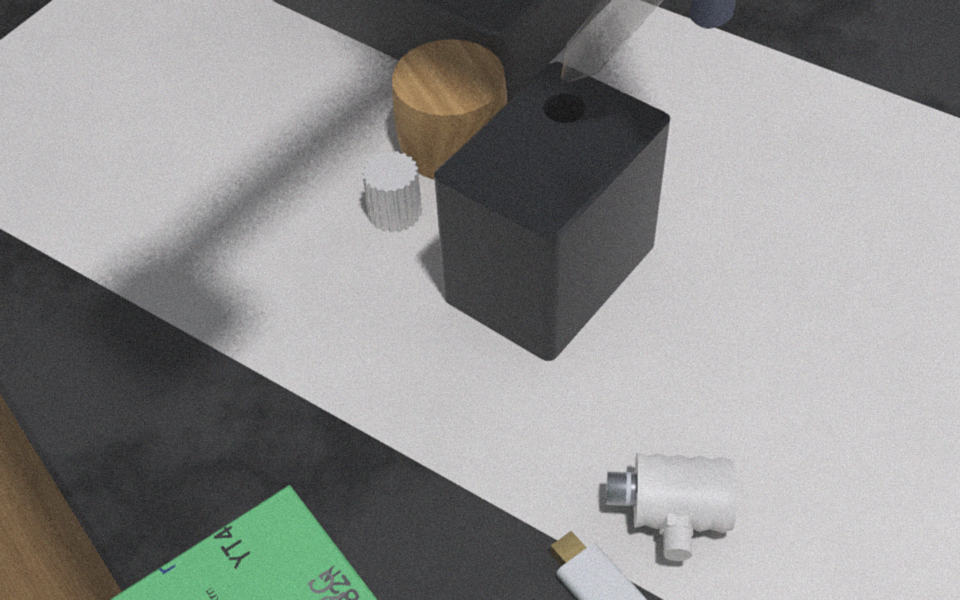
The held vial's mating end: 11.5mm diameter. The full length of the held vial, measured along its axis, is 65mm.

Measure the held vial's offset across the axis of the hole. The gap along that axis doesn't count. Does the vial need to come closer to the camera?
No.
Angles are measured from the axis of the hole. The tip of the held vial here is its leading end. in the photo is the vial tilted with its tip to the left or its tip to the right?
left
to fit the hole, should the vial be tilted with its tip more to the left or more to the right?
right
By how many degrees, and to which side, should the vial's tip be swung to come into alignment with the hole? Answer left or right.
26 degrees, right
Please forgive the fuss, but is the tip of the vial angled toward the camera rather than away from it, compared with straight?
No
